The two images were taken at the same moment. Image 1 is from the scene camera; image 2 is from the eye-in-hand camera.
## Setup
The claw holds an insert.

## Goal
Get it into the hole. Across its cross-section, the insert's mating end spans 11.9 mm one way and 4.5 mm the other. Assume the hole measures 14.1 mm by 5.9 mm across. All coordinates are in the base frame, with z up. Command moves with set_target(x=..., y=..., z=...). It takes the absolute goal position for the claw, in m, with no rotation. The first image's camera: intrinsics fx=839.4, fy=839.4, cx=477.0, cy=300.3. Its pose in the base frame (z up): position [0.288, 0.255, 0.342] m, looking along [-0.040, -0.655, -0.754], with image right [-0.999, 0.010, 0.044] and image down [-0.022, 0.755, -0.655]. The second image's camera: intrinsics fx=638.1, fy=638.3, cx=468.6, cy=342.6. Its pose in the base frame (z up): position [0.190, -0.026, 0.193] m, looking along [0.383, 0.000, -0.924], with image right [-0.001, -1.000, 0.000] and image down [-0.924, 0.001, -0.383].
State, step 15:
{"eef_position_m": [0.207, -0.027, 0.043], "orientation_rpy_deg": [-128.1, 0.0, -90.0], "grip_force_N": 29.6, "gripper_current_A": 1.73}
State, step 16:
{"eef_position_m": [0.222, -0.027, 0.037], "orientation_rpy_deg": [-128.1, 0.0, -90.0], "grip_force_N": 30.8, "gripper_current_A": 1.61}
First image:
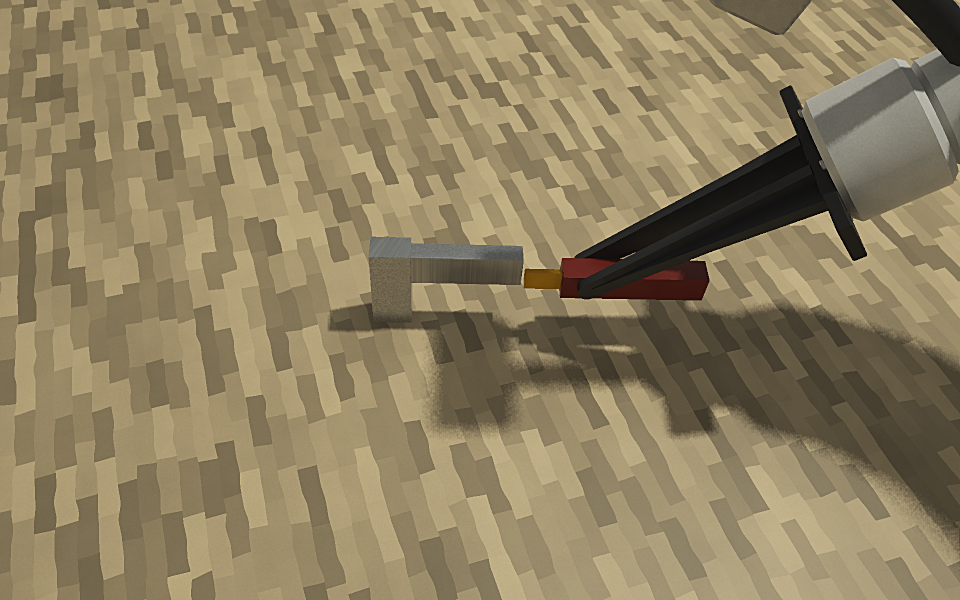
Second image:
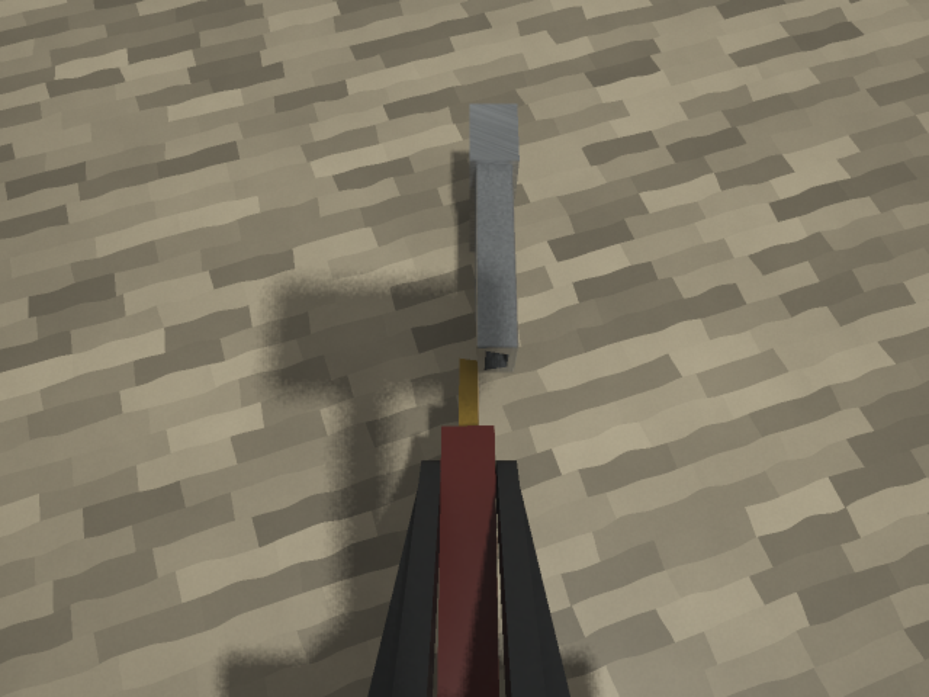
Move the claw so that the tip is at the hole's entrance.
set_target(x=0.223, y=-0.034, z=0.038)

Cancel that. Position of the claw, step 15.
[0.207, -0.027, 0.043]
